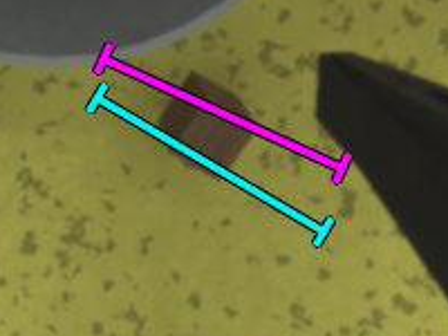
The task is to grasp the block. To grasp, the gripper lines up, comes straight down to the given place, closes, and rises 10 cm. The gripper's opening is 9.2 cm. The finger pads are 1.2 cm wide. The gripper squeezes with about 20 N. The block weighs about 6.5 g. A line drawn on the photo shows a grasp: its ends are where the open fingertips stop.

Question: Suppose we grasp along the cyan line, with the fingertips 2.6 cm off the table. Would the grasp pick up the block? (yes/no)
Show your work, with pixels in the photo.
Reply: Open fingertips: (97, 98) and (323, 231)
Way in: clear.
Between the pads: nothing. They close 0.5 cm short of it.
Answer: no
